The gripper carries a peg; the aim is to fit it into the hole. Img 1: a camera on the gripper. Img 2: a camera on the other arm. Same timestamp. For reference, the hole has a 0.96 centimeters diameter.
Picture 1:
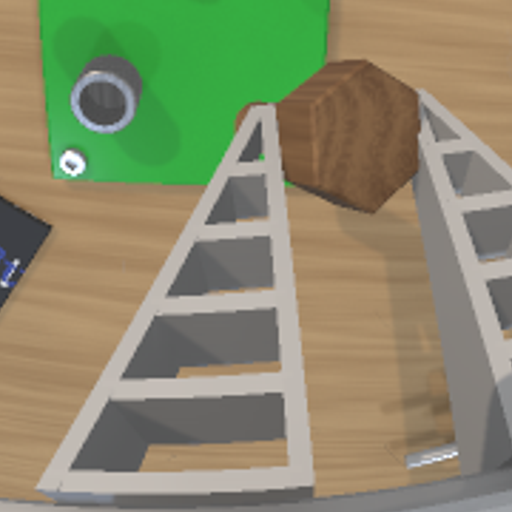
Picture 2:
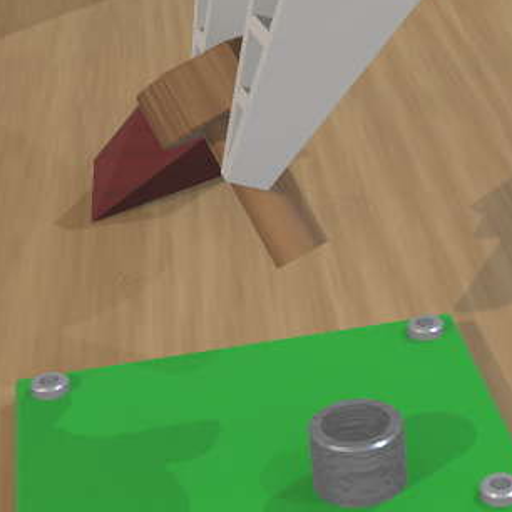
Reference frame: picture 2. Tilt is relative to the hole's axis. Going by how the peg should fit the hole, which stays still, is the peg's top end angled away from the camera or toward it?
The top end is angled 25 degrees away from the camera.

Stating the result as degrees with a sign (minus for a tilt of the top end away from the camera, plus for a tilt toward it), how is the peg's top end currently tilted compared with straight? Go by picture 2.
-25°

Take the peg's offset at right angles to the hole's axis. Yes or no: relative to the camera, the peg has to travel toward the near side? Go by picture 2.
Yes
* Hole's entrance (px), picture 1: [102, 103]
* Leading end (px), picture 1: [256, 126]
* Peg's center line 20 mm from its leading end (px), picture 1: [319, 133]
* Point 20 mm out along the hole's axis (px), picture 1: [81, 151]
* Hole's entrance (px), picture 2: [355, 422]
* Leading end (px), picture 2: [303, 254]
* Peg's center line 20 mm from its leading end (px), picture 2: [238, 137]
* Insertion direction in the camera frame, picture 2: [0.05, 0.90, 0.44]
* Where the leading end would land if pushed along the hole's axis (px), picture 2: [309, 325]
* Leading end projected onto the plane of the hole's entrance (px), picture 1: [254, 99]

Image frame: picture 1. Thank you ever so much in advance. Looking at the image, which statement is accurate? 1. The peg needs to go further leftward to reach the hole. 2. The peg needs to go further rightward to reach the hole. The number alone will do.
1

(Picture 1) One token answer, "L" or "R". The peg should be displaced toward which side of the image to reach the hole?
L

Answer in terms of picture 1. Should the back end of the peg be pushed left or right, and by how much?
Left, 21°

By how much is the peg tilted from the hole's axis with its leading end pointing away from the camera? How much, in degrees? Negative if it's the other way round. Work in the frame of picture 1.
27

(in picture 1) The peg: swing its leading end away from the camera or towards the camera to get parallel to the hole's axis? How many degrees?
27 deg towards
